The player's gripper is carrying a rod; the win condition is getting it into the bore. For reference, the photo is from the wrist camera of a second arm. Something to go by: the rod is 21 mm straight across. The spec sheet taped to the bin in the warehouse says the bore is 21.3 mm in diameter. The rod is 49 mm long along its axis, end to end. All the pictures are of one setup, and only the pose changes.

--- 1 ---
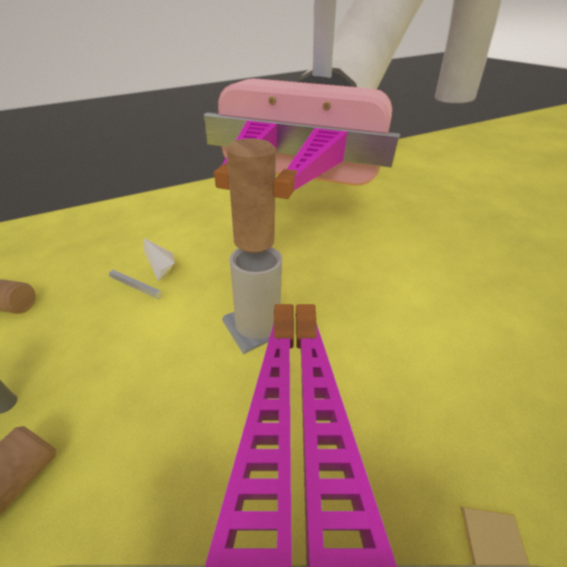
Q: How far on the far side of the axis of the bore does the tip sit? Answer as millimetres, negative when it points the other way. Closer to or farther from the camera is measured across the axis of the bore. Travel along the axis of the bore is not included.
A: 4.7

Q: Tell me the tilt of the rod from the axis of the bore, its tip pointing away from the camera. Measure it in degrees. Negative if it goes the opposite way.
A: 0.0

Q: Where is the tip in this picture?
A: [254, 243]

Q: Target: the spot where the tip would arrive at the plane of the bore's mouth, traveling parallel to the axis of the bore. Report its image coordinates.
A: [254, 253]

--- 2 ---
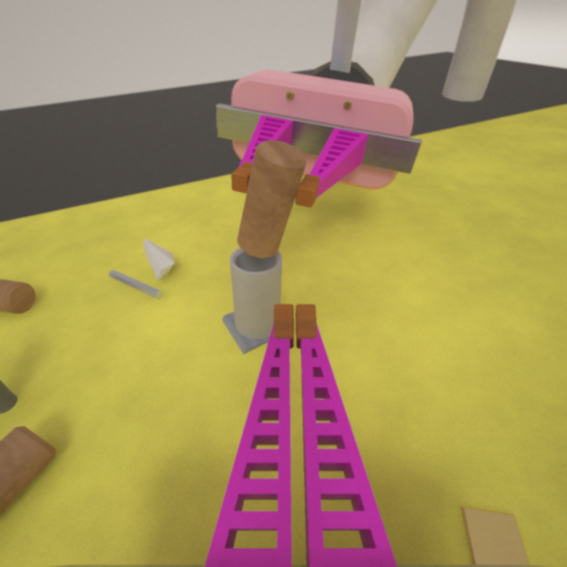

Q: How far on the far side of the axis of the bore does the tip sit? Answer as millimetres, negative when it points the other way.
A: -2.4

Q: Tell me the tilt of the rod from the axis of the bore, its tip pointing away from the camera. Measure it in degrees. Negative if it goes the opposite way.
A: 5.5

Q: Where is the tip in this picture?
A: [257, 246]

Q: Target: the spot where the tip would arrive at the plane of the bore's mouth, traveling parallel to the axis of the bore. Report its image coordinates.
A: [257, 260]

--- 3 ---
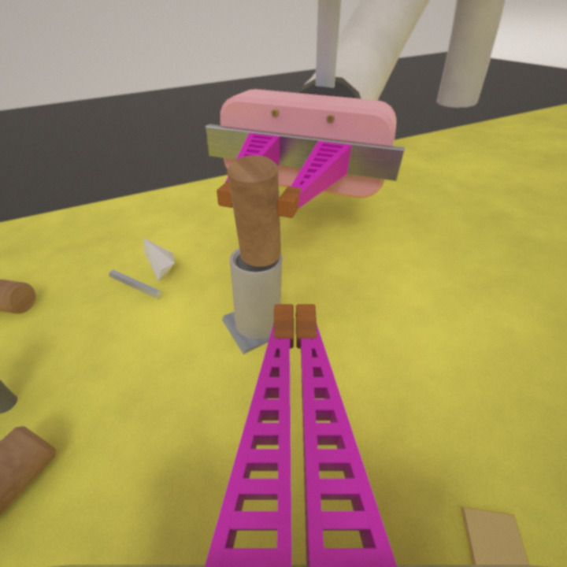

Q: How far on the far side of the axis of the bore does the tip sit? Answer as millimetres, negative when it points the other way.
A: 0.5

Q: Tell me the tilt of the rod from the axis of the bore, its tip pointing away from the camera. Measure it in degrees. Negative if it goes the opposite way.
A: 7.4

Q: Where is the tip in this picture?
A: [261, 255]

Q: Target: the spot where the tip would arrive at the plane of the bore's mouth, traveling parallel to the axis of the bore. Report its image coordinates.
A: [261, 257]

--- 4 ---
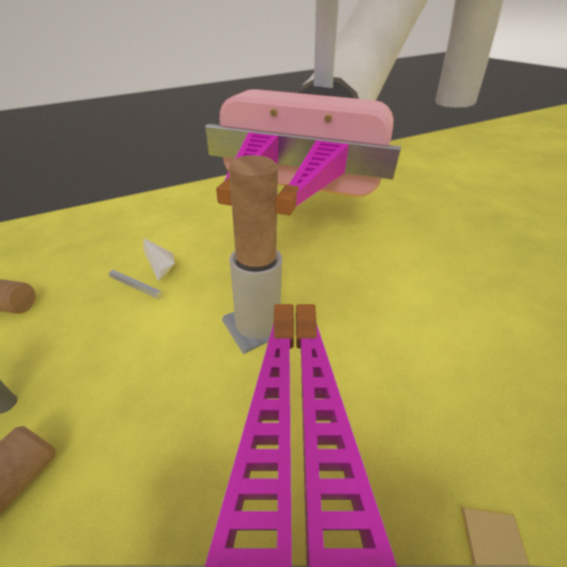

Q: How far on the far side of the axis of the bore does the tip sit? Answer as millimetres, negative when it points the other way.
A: 0.0

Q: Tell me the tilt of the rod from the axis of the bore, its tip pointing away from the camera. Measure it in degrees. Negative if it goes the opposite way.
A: 0.0

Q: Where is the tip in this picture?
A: [256, 257]

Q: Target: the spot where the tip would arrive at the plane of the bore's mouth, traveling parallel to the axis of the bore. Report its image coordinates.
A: [256, 258]

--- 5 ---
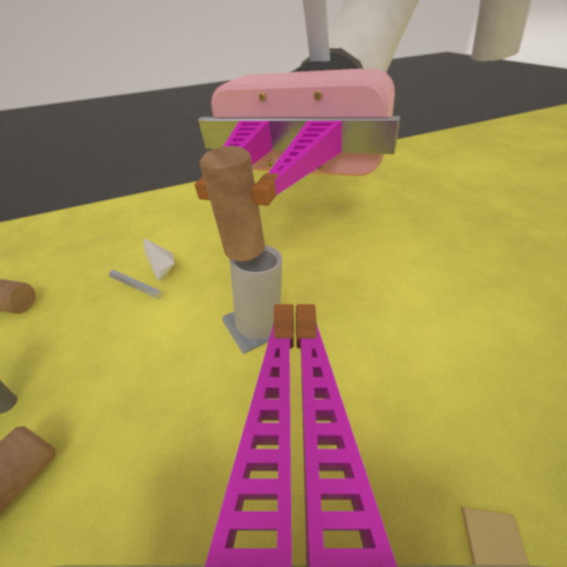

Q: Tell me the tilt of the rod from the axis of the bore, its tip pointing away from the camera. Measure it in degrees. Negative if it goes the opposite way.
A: 1.7

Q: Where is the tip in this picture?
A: [245, 251]

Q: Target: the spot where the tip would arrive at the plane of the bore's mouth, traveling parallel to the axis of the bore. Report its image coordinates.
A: [245, 258]
